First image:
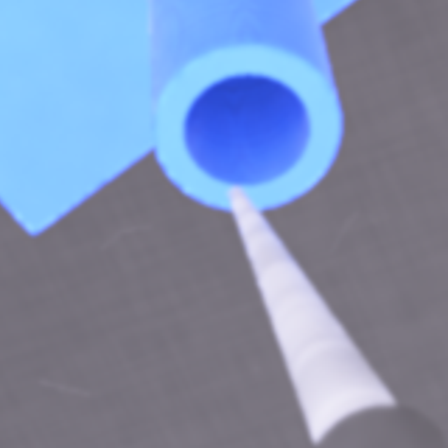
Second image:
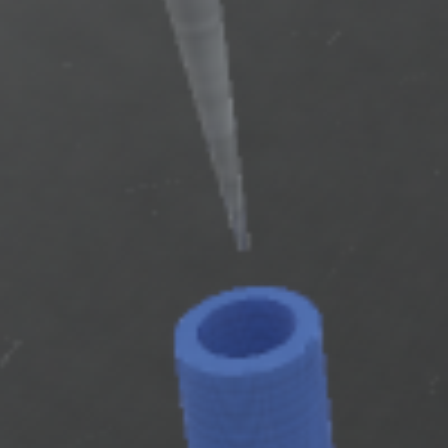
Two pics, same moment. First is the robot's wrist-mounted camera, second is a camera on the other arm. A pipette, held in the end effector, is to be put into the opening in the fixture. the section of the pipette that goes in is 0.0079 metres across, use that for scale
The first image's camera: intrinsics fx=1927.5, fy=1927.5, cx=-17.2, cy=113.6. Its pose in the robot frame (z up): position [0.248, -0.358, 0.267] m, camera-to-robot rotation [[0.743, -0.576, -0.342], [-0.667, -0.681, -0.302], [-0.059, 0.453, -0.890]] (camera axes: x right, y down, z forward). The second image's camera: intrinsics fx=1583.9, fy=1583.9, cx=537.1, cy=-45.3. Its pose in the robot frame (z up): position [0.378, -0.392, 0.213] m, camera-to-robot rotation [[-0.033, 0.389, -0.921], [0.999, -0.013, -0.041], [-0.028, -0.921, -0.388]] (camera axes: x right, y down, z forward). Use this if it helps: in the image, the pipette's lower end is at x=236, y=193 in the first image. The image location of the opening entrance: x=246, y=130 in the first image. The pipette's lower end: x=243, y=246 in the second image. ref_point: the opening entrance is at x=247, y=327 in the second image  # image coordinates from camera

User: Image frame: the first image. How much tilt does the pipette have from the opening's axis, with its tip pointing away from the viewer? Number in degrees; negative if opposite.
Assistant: 5
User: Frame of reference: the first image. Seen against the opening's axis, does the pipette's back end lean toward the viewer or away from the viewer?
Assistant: Toward
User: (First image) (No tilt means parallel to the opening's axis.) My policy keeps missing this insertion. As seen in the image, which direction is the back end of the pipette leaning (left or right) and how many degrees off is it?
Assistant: Right, 9 degrees
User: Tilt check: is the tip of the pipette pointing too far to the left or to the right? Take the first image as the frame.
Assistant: left
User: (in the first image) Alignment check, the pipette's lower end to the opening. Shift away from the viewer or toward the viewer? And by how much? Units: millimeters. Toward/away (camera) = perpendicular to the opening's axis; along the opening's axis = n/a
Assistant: 1.0 mm toward
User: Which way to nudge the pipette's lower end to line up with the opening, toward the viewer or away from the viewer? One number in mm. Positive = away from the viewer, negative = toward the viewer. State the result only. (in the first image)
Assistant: -1.0
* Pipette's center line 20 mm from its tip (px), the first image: x=279, y=278
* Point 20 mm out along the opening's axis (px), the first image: x=259, y=223
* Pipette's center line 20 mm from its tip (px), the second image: x=220, y=132
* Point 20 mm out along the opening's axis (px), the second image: x=232, y=202
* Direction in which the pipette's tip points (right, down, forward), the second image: [0.05, 0.84, 0.54]
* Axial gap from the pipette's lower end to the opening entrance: 11.7 mm
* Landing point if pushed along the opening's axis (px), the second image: x=251, y=317
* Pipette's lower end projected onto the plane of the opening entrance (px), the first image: x=229, y=140
